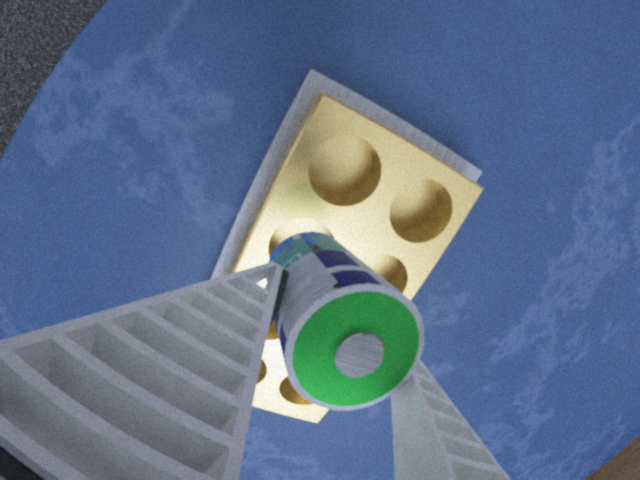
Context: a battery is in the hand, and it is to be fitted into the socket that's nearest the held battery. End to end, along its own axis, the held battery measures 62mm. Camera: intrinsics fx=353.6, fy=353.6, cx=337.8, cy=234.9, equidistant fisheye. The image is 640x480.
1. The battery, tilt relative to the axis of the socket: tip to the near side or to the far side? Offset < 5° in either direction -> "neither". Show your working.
Tip at [309, 273]
50 mm back along its center line: [345, 332]
If it were straight, that would be at [319, 366]
The difference has a component of 27.3 px to the near side
At about 2.89 px/mm, that's 27.3 / 2.89 = 9.4 mm
Its back end leans asin(9.4 / 50) = 11° that way, so its tip points to the far side
Answer: far side

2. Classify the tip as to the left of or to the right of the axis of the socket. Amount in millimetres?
2.0 mm right

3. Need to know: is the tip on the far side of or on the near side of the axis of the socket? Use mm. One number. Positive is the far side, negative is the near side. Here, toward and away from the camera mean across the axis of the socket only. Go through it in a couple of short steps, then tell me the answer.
Tip at [309, 273], socket at [302, 250]
Gap along the axis ≈ 39.7 mm
Pushed straight in, it lands at [304, 233]
Its miss has a component of 16.7 px to the near side
Scale that way ≈ 1.88 px/mm
Offset = 16.7 / 1.88 = 8.9 mm
Answer: -8.9

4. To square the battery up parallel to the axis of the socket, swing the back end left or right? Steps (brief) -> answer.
Tip at [309, 273]
50 mm back along its center line: [345, 332]
If it were straight, that would be at [319, 366]
The difference has a component of 28.2 px right
At about 3.94 px/mm, that's 28.2 / 3.94 = 7.2 mm
Its back end leans asin(7.2 / 50) = 8° that way, so its tip points left
Answer: left

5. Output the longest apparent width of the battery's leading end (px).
86

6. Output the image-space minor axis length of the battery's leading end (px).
81

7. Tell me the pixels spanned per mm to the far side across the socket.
1.8

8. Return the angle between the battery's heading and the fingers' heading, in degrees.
18

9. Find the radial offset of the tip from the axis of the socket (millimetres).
9.1
